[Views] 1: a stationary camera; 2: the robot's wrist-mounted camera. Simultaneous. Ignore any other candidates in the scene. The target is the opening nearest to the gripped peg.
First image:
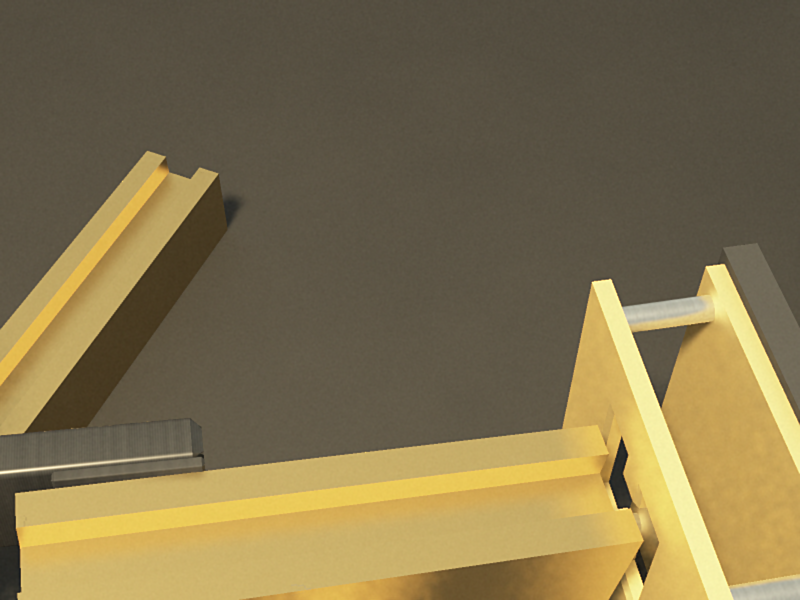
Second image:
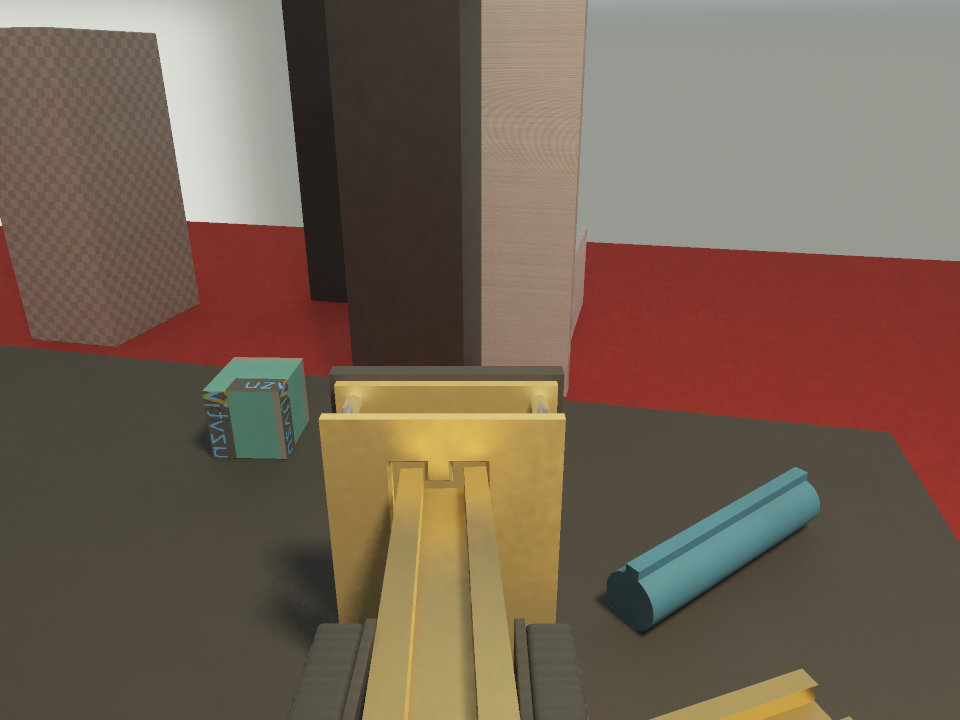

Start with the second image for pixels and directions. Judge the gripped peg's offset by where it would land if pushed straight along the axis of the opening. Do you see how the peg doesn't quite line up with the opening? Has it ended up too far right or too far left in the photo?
It's ended up too far right.
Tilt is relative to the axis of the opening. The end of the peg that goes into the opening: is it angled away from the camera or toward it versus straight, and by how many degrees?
Away from the camera, 8°
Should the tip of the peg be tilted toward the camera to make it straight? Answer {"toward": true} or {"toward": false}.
{"toward": true}
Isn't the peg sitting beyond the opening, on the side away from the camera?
No
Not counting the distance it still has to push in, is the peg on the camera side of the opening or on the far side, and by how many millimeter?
On the camera side, 3 mm.
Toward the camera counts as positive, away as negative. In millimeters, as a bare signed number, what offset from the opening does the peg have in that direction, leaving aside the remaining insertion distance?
3
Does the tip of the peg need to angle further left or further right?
Further right
